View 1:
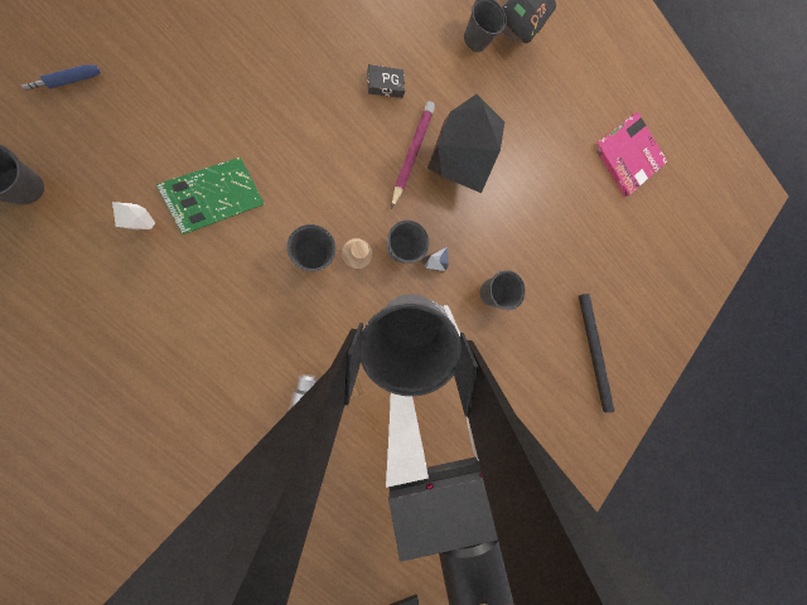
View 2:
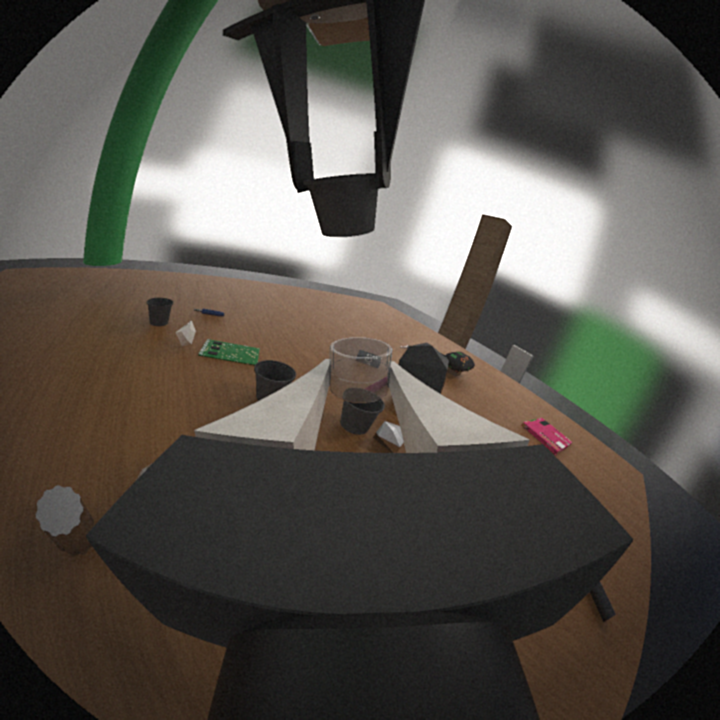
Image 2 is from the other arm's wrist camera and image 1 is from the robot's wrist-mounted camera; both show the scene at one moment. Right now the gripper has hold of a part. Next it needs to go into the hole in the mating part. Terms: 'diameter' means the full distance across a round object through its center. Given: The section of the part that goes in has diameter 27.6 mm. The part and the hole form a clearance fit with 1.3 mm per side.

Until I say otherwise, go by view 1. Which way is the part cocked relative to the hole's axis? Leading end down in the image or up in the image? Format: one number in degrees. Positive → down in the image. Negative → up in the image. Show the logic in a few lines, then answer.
Leading end at (411, 322)
20 mm back along its center line: (410, 341)
If it were straight, that would be at (413, 325)
The difference has a component of 16.3 px down in the image
At about 2.51 px/mm, that's 16.3 / 2.51 = 6.5 mm
Its tail end leans asin(6.5 / 20) = 19° that way, so its leading end points up in the image
So: -19
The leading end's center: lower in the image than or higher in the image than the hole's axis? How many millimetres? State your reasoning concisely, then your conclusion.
Leading end at (411, 322), hole at (423, 325)
Gap along the axis ≈ 61.2 mm
Pushed straight in, it lands at (407, 317)
Its miss has a component of 8.0 px up in the image
Scale that way ≈ 1.54 px/mm
Offset = 8.0 / 1.54 = 5.2 mm
So: higher, 5.2 mm
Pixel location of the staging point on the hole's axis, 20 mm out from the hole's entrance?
(426, 327)
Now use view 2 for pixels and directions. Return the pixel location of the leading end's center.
(348, 230)
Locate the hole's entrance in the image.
(361, 346)
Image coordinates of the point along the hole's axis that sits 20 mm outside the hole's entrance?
(362, 310)
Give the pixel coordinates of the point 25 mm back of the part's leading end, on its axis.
(343, 184)
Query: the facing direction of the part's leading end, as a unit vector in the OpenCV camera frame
[0.07, 0.76, 0.65]
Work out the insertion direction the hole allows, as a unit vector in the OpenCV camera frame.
[-0.04, 0.92, 0.38]
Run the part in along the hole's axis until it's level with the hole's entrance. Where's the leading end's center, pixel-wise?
(344, 341)
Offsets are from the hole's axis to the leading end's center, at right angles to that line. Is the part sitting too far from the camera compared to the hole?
Yes
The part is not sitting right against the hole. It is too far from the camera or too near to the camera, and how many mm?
Too far from the camera, by 7.3 mm.
